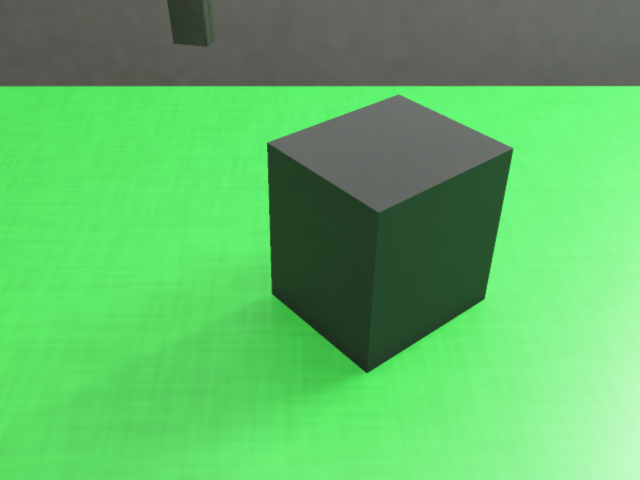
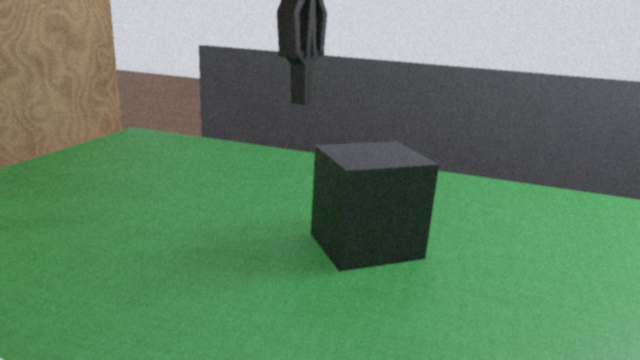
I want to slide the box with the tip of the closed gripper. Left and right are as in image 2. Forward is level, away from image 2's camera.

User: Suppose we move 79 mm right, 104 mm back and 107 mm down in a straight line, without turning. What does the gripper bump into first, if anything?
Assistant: The box
